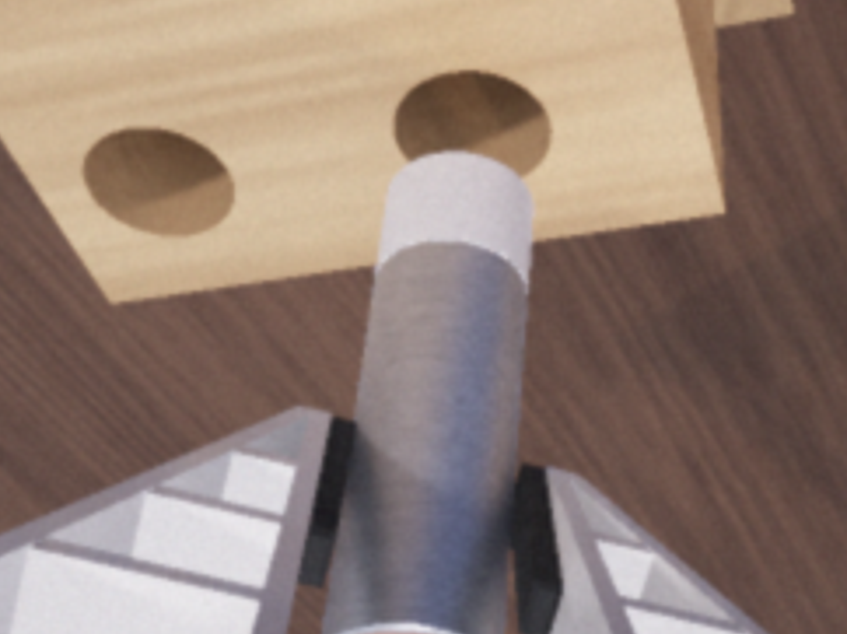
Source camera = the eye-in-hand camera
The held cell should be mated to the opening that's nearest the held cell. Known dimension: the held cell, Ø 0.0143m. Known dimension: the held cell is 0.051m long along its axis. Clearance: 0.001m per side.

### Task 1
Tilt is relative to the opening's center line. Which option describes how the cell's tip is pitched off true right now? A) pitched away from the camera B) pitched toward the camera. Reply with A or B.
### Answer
B
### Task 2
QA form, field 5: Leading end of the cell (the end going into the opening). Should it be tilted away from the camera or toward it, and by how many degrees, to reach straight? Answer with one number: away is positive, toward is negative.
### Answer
2.4°
